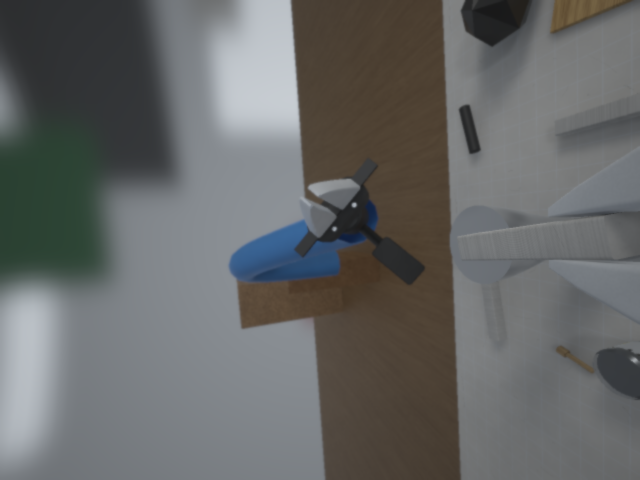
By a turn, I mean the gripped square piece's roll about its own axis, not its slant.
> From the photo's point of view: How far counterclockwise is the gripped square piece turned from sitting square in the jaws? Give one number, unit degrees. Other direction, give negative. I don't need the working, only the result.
9
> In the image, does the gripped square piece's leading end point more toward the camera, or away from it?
away
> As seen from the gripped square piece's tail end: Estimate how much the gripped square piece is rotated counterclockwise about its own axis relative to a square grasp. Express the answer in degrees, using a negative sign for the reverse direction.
9
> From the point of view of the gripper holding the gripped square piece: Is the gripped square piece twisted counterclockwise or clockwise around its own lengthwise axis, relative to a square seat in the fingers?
counterclockwise
